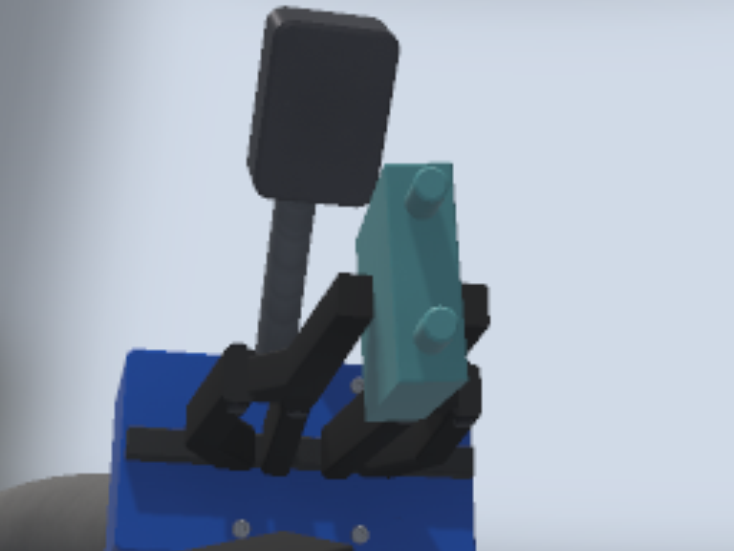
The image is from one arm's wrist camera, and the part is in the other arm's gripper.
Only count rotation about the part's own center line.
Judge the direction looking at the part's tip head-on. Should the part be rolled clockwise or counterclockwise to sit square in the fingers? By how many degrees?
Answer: clockwise, 5.2 degrees
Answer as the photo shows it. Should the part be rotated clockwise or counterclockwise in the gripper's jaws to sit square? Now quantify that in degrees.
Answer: clockwise, 5.2 degrees
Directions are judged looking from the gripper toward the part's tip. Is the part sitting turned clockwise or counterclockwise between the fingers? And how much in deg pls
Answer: clockwise, 5.2 degrees
